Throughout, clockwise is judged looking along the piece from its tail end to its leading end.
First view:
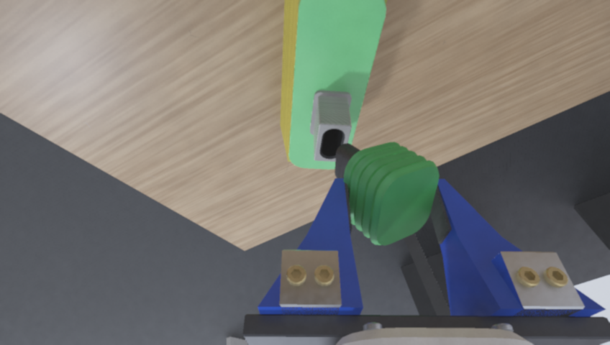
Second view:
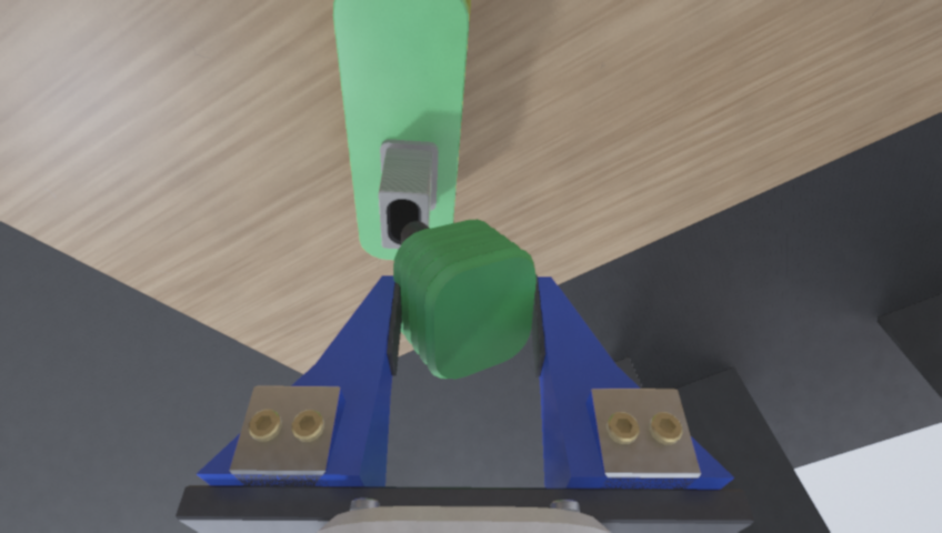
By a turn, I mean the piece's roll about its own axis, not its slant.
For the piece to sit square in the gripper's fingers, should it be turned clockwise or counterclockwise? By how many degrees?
0°
